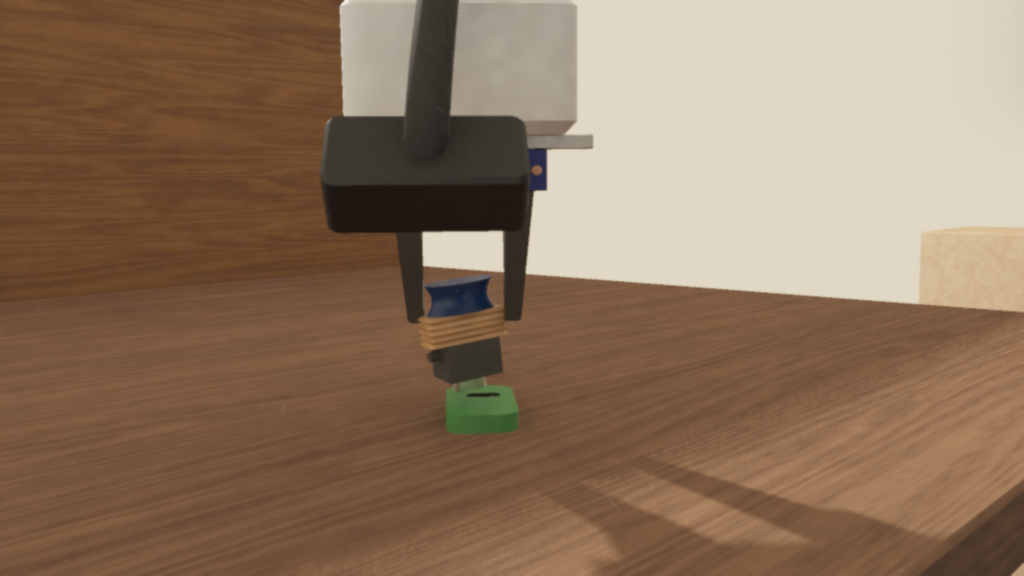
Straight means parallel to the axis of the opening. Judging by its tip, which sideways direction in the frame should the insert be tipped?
Left
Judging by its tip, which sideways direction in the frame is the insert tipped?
Right
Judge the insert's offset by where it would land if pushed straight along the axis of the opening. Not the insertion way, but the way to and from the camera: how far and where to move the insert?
7.8 mm farther from the camera
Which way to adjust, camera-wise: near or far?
Far.
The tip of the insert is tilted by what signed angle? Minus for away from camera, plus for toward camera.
-3°
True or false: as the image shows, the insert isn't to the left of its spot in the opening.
False
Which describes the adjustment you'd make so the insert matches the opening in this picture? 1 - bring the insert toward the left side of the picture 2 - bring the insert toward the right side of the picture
2
